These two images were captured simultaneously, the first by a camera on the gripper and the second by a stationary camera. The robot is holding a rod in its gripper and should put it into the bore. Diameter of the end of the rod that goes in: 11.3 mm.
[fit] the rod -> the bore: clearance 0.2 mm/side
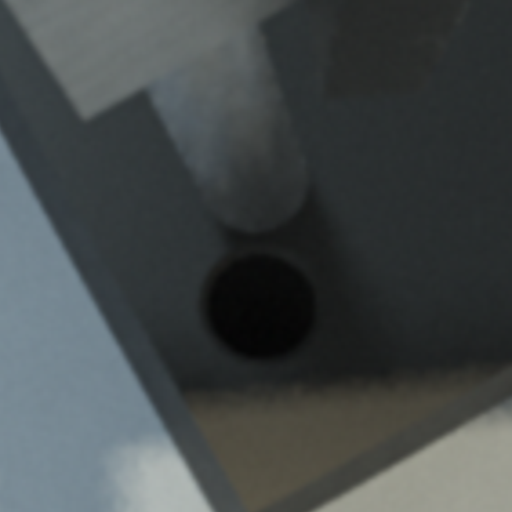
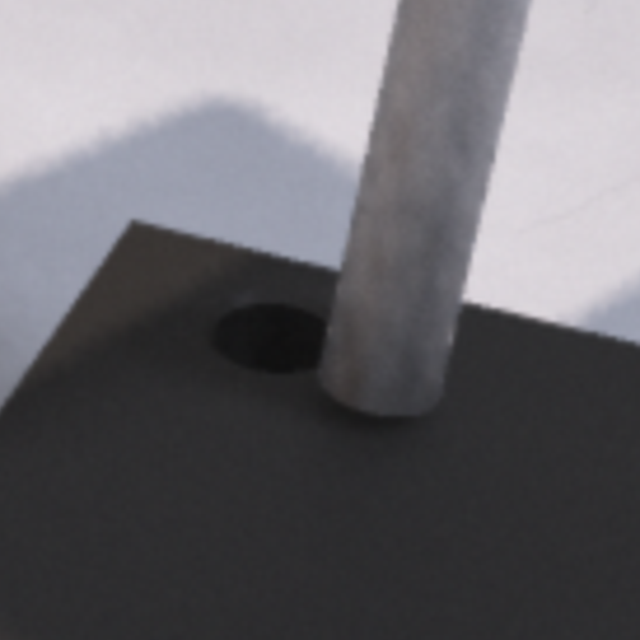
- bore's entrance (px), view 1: [262, 304]
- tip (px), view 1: [255, 181]
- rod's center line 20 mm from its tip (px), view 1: [227, 117]
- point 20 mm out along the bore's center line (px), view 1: [273, 247]
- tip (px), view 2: [378, 385]
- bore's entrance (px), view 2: [275, 331]
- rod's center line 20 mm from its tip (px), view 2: [422, 190]
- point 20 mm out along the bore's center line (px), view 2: [289, 151]
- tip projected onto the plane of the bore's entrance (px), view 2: [377, 396]
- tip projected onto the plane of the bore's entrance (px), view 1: [255, 185]
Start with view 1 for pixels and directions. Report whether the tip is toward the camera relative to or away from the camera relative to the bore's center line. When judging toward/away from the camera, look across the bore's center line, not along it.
away
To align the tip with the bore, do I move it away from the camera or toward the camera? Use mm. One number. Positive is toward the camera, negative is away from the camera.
13
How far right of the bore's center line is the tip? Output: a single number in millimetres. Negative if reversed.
-3
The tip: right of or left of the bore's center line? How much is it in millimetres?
3 mm left
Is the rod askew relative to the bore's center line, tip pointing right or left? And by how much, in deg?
10 degrees right
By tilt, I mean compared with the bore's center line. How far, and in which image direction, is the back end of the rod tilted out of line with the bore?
10° to the left
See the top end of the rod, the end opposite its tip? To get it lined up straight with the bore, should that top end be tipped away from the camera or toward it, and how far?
Away from the camera, 3 degrees.
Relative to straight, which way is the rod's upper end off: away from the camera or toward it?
Its upper end is off toward the camera.
